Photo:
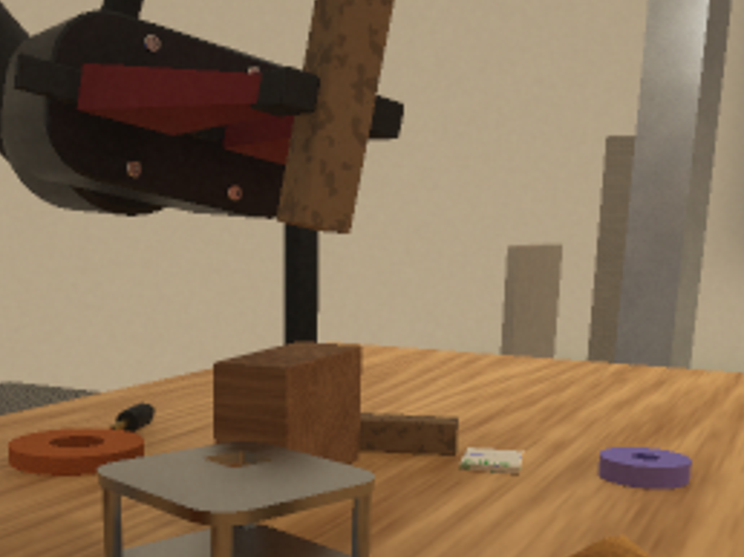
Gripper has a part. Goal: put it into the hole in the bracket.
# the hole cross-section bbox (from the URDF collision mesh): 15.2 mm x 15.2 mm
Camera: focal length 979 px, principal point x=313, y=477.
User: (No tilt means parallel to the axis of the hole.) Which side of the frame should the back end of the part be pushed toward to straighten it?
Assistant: Left
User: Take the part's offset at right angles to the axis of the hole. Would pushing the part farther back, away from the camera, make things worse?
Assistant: No
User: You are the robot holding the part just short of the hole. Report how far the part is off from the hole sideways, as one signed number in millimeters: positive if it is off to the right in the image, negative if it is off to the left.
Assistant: +19.1 mm
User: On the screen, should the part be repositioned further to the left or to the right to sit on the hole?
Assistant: It should be repositioned further to the left.
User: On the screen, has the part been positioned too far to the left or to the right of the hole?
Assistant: It has been positioned too far to the right.
